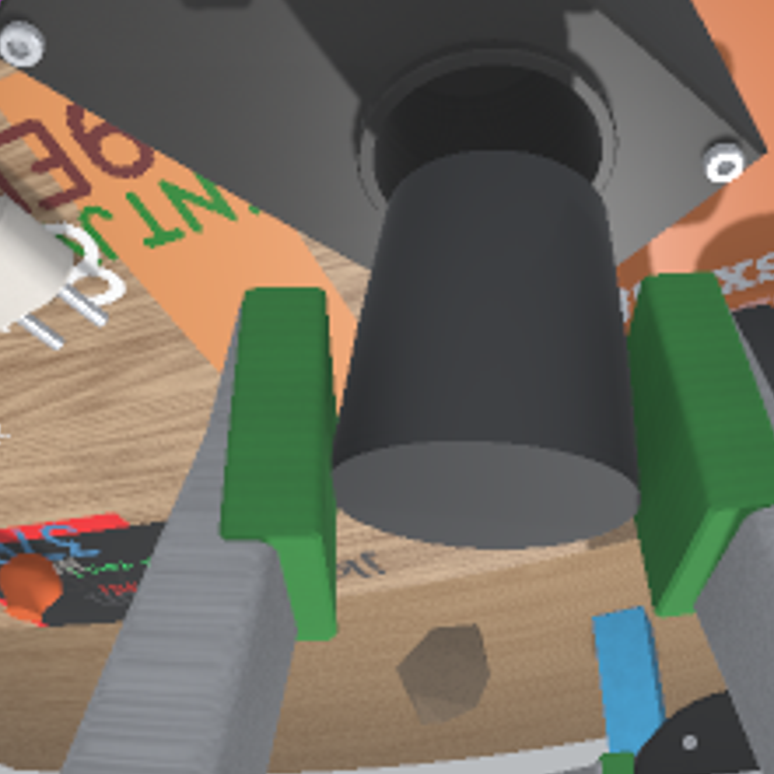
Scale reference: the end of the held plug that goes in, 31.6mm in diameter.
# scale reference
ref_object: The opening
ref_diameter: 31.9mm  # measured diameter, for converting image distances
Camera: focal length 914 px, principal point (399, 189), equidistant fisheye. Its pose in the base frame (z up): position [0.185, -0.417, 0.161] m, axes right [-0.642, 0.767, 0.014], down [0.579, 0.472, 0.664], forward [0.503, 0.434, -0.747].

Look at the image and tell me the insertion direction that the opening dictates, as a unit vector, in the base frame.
[0.00, 0.00, -1.00]
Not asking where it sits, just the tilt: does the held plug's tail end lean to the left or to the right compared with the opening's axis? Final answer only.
left
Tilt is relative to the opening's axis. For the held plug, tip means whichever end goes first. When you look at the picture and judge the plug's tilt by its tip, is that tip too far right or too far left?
The tip is too far right.
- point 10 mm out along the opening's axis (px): (495, 210)
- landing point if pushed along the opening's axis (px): (488, 161)
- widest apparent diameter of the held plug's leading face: 221 px
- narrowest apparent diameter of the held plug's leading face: 135 px
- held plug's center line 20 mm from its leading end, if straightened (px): (512, 347)
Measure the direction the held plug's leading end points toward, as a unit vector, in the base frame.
[-0.19, -0.02, -0.98]
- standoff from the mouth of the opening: 12.5 mm
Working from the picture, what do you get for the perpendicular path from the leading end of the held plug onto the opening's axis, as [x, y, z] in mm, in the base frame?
[0.0, 0.0, 0.0]
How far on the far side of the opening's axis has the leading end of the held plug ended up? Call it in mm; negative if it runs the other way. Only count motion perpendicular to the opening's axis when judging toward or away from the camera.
0.0
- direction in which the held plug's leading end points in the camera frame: [0.10, -0.77, 0.63]
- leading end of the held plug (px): (497, 224)
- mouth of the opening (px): (488, 161)
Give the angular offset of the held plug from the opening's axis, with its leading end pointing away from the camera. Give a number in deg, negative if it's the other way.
-8
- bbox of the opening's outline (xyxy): [372, 64, 602, 242]
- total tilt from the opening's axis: 11°
